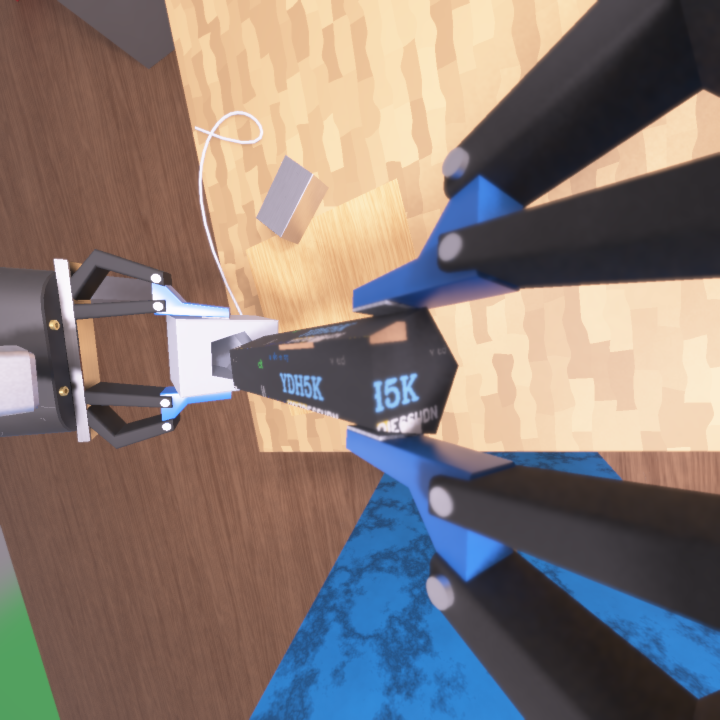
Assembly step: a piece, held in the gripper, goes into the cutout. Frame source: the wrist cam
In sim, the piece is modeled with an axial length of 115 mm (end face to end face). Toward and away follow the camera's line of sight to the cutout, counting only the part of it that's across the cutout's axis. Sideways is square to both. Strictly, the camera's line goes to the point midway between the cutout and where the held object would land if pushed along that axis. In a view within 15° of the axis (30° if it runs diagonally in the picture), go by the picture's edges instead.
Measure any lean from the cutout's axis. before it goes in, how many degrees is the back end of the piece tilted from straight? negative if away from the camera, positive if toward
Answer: +7°
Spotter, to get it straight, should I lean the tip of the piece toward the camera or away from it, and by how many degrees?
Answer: Toward the camera, 7°
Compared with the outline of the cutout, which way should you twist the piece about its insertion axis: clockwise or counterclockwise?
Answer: Twist it clockwise.
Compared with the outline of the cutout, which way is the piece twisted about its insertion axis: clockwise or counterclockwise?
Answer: It's twisted counterclockwise.
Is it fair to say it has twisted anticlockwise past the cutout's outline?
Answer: Yes
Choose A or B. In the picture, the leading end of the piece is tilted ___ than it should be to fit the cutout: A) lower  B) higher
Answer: A
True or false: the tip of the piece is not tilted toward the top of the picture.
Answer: True
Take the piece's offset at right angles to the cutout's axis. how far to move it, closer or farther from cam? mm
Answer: closer, 2.9 mm
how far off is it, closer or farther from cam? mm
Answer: farther, 2.9 mm
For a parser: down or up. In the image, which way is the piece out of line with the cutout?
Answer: up
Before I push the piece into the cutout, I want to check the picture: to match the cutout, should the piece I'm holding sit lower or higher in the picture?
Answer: lower
